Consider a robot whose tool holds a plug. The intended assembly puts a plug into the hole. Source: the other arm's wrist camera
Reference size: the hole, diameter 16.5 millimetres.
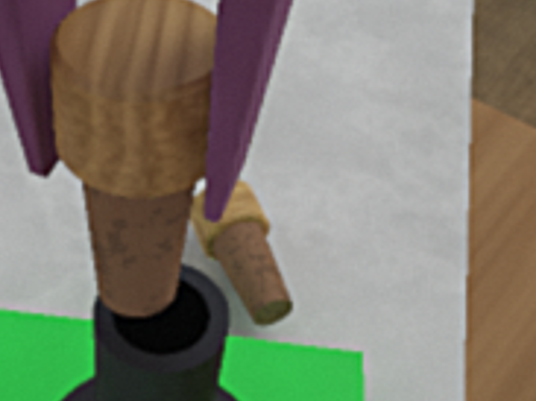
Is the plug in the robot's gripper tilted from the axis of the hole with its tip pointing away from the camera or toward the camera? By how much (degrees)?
toward, 3°
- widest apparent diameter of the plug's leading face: 79 px
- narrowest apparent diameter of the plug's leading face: 60 px
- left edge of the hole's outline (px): [112, 311]
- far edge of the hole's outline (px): [162, 275]
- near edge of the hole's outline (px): [159, 355]
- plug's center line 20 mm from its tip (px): [138, 193]
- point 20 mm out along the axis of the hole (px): [166, 236]
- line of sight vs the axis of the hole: 35°
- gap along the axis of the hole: 8.2 mm
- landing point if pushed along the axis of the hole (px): [135, 314]
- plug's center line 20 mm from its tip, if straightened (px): [138, 200]
